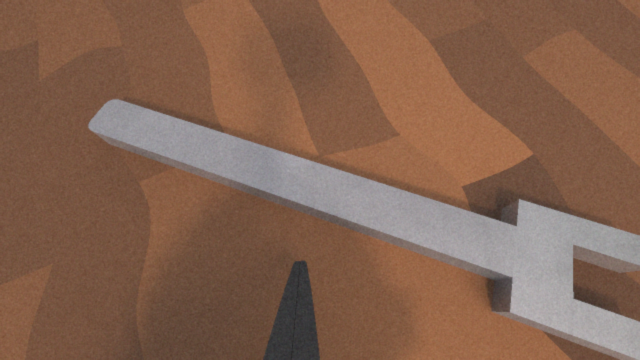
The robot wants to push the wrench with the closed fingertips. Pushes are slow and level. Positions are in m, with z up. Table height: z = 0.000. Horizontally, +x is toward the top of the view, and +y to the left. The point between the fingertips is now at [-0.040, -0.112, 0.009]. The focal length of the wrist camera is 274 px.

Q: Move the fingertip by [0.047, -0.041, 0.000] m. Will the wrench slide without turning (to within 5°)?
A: Yes

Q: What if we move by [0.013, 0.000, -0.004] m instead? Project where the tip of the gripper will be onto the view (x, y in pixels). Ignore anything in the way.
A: [302, 234]
